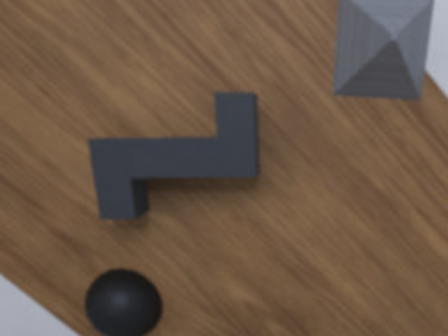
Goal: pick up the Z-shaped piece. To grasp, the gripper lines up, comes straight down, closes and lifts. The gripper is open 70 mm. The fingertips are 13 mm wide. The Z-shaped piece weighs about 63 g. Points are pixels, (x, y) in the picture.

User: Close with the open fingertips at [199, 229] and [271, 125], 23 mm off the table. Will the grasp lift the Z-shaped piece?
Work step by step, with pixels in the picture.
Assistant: Way in: clear.
The fingers overlap it by 4 mm from their tips.
They meet a corner or a slope.
That's too steep for friction to hold.
Answer: No.
